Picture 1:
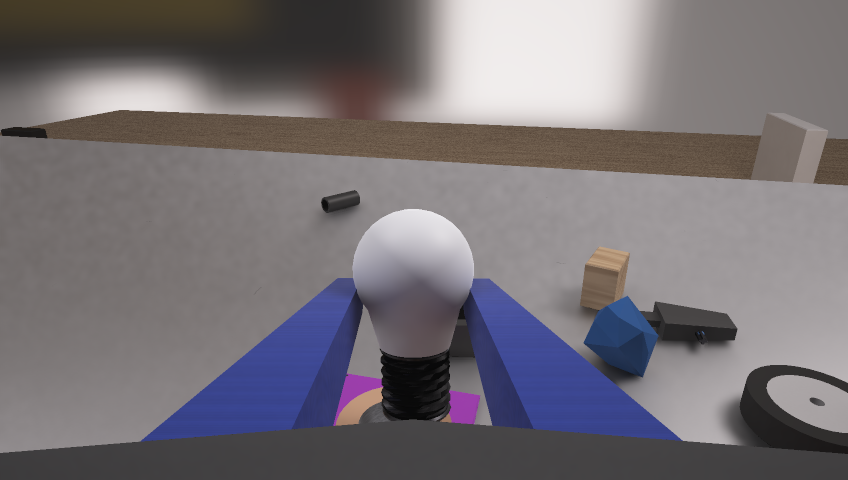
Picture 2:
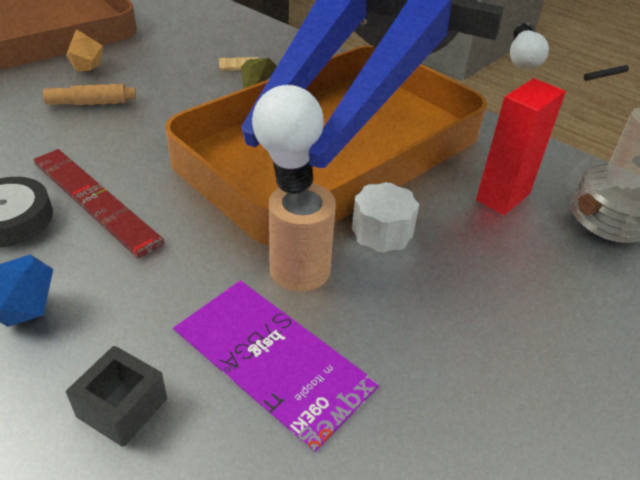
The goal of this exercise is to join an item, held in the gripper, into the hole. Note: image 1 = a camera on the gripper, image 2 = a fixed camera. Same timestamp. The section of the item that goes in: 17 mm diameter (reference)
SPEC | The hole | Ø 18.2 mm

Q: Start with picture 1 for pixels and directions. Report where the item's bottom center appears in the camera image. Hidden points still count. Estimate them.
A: (416, 410)
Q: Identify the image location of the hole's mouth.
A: (393, 423)
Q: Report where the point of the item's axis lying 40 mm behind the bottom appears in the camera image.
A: (412, 248)
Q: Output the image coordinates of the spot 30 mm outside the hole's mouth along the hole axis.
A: (390, 322)
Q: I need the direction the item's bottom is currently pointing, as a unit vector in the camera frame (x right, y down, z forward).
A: [0.02, 0.99, 0.16]
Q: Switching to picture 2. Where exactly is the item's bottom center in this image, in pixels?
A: (295, 180)
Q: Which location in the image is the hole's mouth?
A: (302, 202)
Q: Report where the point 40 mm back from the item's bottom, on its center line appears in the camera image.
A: (286, 112)
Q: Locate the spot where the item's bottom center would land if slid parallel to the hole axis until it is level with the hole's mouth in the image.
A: (294, 193)
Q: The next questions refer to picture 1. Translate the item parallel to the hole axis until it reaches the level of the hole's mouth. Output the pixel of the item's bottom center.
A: (416, 433)
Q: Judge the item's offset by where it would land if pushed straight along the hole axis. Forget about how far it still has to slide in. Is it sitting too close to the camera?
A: Yes
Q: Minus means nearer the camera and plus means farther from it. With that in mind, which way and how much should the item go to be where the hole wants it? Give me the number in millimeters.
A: +3.8 mm
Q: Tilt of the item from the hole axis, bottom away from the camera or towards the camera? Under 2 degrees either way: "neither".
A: Towards
